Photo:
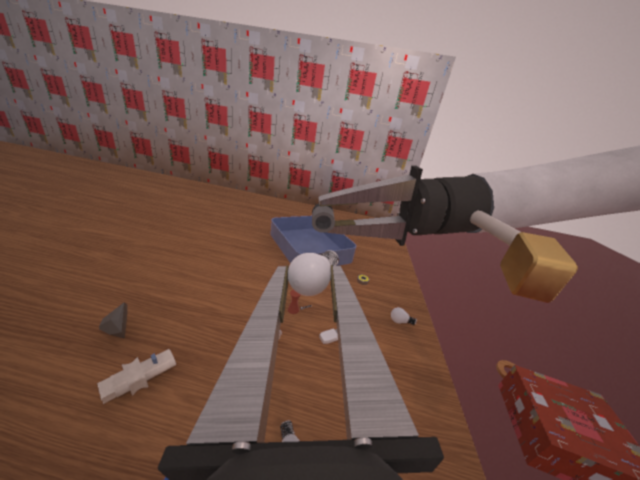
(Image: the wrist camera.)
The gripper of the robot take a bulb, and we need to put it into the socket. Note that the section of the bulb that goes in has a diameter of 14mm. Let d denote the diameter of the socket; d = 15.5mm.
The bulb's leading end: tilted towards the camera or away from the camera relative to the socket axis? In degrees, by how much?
17° away
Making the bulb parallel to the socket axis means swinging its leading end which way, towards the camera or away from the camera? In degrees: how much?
17° towards
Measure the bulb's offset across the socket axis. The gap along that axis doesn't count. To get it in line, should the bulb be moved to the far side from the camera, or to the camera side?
To the camera side, 2.4 mm.
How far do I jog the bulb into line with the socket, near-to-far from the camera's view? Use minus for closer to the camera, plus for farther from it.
-2.4 mm
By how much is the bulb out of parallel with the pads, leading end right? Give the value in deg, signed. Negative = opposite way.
+32
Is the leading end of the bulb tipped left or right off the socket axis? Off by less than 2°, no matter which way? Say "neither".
right
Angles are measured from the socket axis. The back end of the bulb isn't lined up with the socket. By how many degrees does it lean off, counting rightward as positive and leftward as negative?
-30°
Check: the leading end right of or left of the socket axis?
right
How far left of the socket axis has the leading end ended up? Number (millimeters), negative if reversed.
-4.1
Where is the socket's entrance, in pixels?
[323, 222]
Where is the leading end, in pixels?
[331, 258]
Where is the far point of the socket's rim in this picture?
[324, 229]
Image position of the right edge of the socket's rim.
[331, 221]
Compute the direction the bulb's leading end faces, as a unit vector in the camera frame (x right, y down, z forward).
[0.49, -0.28, 0.82]
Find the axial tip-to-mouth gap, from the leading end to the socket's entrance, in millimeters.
54.5
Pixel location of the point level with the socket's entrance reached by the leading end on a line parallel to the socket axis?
[327, 224]
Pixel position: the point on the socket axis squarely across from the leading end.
[325, 256]
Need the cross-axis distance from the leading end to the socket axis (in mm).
4.7
